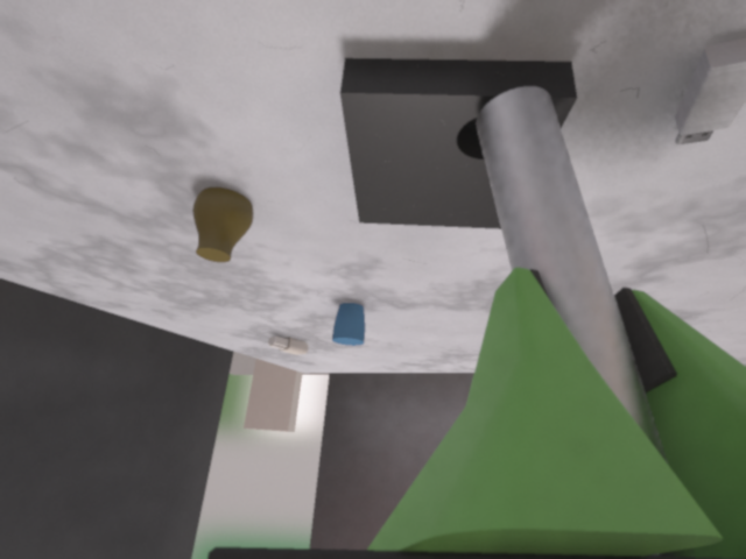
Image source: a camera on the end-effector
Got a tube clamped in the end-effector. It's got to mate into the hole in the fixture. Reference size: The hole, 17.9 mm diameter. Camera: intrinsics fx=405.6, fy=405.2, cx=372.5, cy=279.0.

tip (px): x=512, y=114
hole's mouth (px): x=490, y=138
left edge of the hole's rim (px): x=456, y=143
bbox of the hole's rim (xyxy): [456, 113, 525, 159]
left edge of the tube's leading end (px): x=476, y=125
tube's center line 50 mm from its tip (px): x=568, y=313
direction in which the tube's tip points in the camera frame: [-0.12, -0.94, 0.32]
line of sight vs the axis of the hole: 49 degrees
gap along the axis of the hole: 2 mm
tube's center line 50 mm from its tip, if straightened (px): x=526, y=310
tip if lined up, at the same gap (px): x=490, y=143
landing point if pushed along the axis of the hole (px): x=512, y=108
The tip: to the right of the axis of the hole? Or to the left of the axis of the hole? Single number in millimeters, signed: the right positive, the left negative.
6
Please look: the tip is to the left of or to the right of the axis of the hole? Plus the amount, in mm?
right, 6 mm
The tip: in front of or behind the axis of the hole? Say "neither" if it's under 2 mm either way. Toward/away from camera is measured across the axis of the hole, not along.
in front
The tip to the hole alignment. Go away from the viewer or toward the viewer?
away
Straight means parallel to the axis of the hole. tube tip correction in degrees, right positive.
9
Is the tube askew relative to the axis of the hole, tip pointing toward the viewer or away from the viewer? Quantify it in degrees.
toward, 7 degrees
